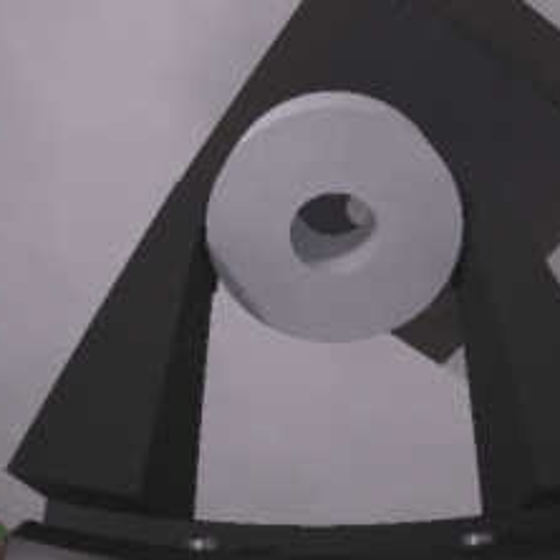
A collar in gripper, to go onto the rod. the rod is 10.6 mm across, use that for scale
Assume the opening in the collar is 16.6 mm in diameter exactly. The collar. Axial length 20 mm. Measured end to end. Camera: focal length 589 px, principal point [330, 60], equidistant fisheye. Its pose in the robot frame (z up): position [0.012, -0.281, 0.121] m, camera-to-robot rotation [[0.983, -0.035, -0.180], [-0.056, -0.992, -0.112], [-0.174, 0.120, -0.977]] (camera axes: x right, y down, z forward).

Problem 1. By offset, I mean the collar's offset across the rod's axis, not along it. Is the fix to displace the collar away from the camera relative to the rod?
Yes
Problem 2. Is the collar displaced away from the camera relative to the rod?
No
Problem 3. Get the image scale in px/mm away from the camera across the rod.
3.1
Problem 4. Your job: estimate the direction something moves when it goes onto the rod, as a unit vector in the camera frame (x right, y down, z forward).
[0.17, -0.12, 0.98]
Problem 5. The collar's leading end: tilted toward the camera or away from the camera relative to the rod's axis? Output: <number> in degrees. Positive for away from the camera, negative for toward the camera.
5
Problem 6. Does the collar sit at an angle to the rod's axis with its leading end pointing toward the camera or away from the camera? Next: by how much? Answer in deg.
Away, 5 degrees
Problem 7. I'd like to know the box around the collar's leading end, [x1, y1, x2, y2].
[224, 91, 442, 297]
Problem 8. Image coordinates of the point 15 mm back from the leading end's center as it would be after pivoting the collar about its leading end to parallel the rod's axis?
[320, 227]
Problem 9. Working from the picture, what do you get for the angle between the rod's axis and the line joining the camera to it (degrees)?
22 degrees
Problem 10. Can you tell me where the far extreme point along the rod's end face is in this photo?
[358, 224]
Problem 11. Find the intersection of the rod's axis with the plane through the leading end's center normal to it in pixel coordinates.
[342, 275]
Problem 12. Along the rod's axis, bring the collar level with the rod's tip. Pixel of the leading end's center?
[358, 149]
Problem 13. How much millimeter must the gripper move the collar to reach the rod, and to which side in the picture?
8.0 mm to the right
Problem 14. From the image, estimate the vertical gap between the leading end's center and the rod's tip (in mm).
41.9 mm
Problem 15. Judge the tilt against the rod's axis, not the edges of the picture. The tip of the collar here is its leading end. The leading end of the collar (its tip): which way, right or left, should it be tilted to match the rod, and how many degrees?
Right, 9°
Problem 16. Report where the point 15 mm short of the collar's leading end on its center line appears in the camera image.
[334, 225]
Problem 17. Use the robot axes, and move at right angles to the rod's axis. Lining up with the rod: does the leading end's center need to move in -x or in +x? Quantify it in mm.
+x, 1.0 mm
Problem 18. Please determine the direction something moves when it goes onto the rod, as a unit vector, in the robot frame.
[0.00, 0.00, -1.00]
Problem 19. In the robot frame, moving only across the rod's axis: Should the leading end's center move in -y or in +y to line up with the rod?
-y
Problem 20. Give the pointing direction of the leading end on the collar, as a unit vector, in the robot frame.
[-0.18, -0.02, -0.98]
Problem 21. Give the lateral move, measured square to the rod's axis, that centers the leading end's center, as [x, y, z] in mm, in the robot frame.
[1.0, -18.3, 0.0]
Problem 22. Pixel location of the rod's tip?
[364, 209]
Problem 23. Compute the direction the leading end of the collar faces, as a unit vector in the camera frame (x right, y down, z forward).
[-0.01, -0.09, 1.00]
